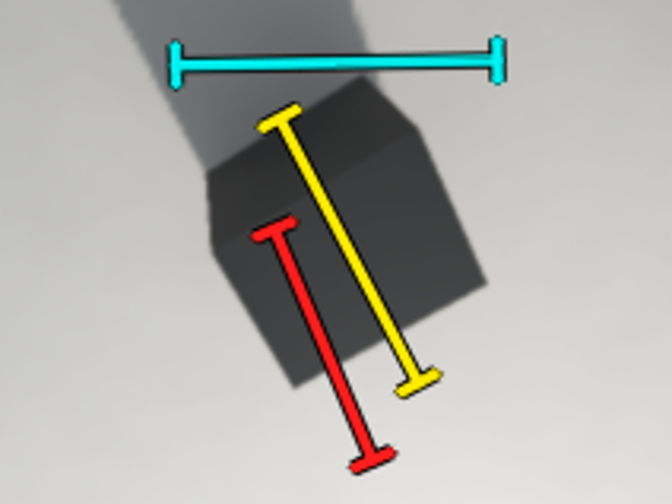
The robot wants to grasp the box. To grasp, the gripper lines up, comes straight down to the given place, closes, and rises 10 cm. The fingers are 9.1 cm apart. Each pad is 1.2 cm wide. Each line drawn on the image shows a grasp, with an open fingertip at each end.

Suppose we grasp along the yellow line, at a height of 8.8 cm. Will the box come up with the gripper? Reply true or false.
true
